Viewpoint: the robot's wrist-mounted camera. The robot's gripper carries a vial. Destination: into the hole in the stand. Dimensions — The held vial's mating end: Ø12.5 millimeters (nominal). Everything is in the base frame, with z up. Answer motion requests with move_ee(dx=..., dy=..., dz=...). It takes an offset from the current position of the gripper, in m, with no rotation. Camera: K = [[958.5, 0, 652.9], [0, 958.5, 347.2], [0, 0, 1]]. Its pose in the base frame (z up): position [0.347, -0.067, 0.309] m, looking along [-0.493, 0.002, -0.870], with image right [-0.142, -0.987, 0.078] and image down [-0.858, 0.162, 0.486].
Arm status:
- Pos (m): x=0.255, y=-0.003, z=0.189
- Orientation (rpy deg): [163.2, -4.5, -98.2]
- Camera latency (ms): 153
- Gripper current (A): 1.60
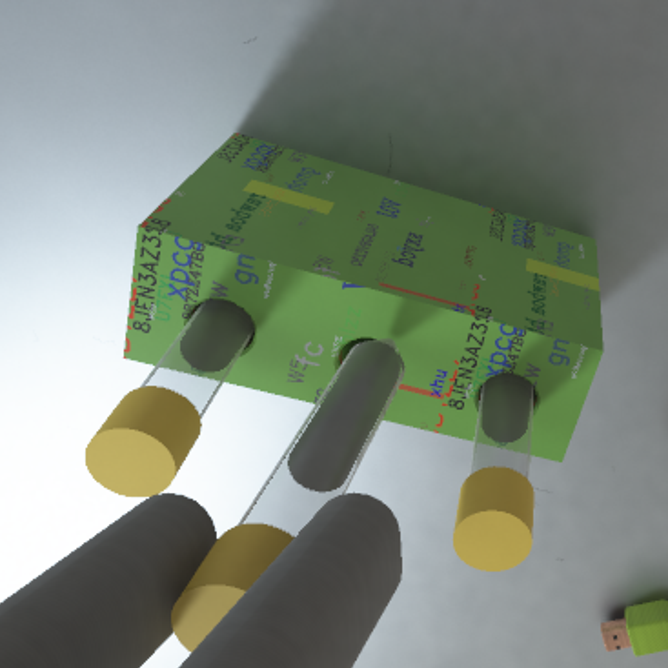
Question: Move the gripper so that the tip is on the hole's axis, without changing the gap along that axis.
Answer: move_ee(dx=-0.006, dy=0.006, dz=0.000)
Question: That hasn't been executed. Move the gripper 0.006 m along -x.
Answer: move_ee(dx=-0.006, dy=0.000, dz=0.000)
